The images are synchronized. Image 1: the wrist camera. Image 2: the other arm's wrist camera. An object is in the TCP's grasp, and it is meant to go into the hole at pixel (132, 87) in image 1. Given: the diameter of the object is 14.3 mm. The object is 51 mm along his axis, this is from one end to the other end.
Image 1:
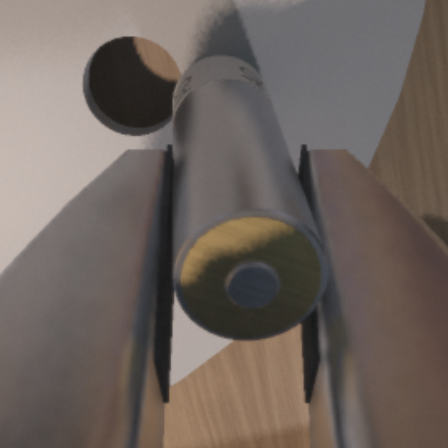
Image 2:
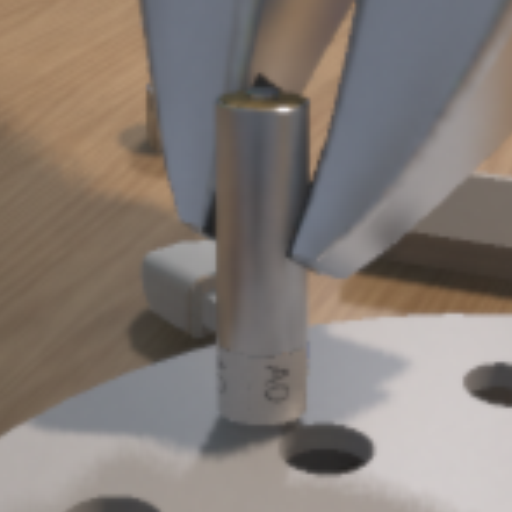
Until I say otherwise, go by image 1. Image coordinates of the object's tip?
[220, 102]

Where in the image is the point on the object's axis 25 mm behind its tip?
[232, 169]

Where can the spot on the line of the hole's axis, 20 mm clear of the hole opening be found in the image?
[112, 120]

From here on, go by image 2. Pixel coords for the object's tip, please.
[262, 409]

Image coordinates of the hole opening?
[326, 448]

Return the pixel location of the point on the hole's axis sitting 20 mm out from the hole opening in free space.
[330, 335]

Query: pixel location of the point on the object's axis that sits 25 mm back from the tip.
[262, 259]

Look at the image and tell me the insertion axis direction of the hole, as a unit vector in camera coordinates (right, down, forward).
[-0.04, 0.88, 0.47]

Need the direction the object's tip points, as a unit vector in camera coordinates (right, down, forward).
[-0.03, 0.93, 0.35]

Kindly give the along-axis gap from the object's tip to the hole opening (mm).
1.8

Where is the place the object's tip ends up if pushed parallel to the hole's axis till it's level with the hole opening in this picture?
[262, 418]

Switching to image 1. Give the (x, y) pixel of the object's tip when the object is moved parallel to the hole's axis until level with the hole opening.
[220, 99]

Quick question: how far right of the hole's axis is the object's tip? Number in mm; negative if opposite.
13.3

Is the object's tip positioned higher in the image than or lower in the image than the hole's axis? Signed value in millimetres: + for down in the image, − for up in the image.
1.8

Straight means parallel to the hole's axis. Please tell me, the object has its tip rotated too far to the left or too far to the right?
Too far to the left.

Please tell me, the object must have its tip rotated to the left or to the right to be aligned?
To the right.

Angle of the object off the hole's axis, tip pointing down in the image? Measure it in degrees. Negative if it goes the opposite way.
-6

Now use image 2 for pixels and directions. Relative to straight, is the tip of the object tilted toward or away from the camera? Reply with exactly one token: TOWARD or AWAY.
TOWARD
